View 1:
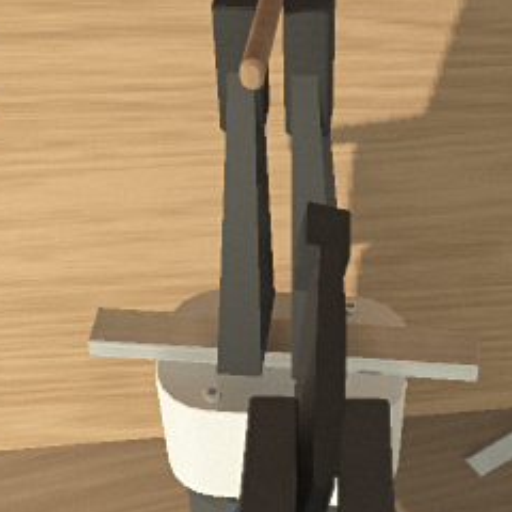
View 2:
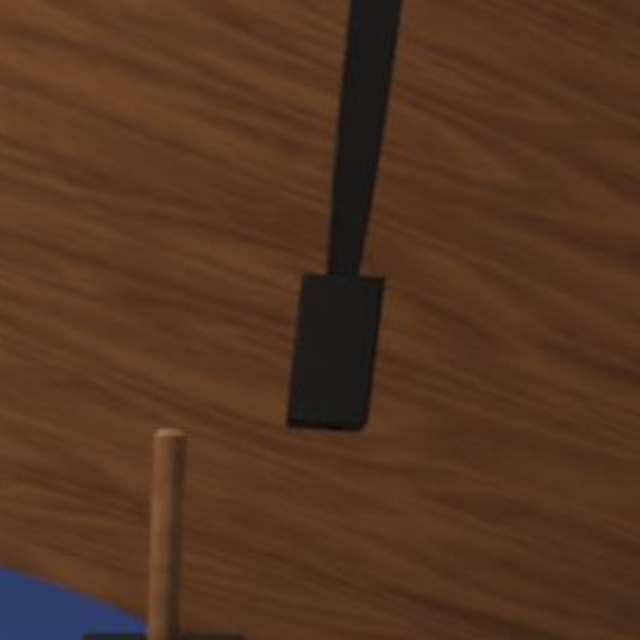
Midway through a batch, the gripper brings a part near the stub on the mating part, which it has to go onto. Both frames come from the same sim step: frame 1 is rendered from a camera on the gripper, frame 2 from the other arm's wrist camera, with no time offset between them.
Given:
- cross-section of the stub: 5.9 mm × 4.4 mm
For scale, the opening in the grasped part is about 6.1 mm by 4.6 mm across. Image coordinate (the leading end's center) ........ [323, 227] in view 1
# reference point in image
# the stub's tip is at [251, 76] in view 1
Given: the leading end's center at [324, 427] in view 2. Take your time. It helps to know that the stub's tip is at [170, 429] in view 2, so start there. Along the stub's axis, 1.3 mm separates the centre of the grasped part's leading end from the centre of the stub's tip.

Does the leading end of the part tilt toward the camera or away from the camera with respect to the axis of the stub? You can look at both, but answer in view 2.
Toward
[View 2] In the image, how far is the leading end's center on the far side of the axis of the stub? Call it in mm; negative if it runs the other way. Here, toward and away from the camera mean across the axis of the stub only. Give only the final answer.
-27.5
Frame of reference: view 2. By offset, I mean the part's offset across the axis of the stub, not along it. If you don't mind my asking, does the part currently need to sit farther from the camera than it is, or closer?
farther
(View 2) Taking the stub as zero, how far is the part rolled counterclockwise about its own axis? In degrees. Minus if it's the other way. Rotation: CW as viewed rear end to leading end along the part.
-13
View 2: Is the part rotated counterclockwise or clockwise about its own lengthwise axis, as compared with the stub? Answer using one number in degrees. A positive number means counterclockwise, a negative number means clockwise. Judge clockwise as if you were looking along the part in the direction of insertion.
-13
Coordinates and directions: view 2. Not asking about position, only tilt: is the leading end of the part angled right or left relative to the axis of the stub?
Left
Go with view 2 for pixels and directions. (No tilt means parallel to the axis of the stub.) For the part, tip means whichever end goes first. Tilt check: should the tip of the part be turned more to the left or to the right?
right
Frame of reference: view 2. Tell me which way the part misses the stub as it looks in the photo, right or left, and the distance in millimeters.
Right, 19.0 millimeters
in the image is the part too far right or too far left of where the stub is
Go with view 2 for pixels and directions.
too far right
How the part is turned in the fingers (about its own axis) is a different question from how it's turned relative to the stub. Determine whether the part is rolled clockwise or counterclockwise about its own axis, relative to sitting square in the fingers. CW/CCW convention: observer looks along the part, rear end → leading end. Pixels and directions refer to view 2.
Clockwise
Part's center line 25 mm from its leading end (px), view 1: [321, 298]
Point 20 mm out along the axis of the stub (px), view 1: [236, 134]
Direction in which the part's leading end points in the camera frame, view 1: [0.04, -0.69, 0.73]
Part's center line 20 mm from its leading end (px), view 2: [345, 247]
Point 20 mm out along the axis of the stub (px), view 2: [176, 281]
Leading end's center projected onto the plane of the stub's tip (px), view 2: [323, 438]
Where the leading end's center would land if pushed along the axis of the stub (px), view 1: [323, 224]
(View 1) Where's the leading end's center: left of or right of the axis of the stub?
Right
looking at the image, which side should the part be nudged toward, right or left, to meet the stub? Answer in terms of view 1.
left
